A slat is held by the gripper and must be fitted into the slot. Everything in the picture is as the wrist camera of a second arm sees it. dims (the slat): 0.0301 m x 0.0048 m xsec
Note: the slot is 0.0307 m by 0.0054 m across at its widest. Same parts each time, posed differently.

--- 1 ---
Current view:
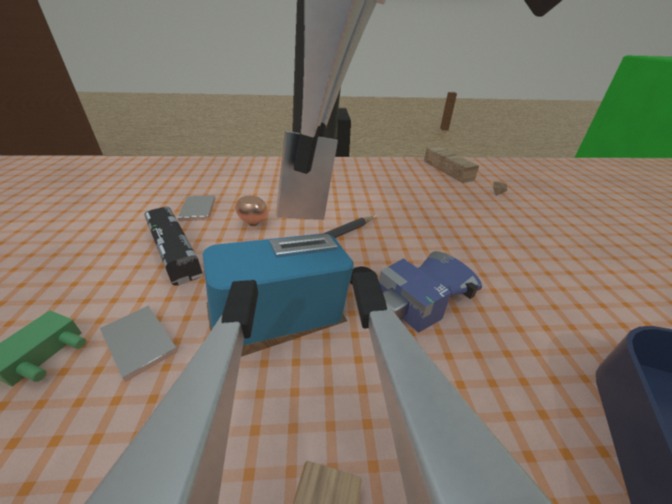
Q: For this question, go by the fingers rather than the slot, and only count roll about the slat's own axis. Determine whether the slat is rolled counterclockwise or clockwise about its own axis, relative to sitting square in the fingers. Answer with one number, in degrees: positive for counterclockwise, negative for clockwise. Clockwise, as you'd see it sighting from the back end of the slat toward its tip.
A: 30.4

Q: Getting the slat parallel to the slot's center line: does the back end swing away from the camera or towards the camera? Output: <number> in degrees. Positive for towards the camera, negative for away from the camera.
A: 10.5

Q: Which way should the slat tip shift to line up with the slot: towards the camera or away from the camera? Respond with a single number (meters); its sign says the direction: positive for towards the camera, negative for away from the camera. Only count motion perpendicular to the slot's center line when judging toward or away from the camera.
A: 0.002
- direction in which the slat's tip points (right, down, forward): [-0.18, 0.91, 0.38]

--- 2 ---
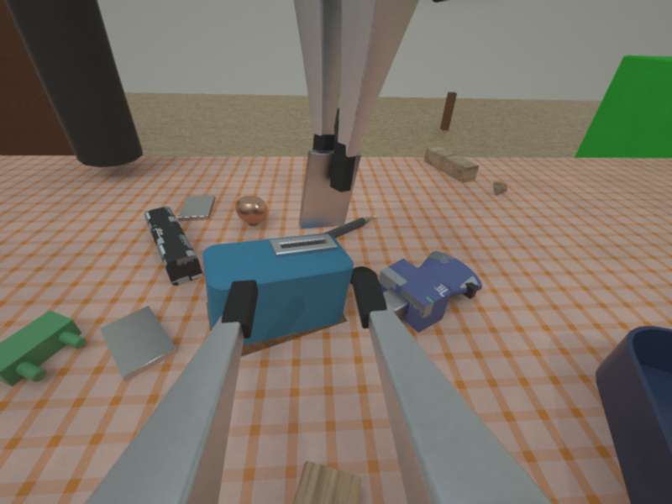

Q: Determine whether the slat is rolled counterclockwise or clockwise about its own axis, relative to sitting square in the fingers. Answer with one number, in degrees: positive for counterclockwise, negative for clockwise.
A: -17.5

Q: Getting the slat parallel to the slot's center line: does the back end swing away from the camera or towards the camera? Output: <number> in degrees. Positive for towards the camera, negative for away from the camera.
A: -4.7

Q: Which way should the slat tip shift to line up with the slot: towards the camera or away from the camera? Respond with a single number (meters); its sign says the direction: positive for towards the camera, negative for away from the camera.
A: 0.005
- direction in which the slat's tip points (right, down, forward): [-0.18, 0.77, 0.61]

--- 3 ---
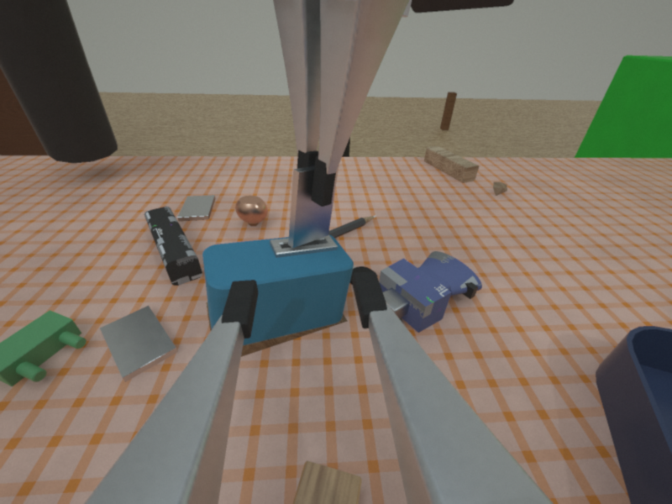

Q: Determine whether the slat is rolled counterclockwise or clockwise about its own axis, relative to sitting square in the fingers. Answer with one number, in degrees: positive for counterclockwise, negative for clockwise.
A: 0.0

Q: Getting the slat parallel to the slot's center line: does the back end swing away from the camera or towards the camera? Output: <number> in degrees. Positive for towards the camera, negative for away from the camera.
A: 0.0

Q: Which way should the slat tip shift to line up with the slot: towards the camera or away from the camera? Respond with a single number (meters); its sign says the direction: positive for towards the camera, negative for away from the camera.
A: 0.001
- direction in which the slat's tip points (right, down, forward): [-0.14, 0.83, 0.54]
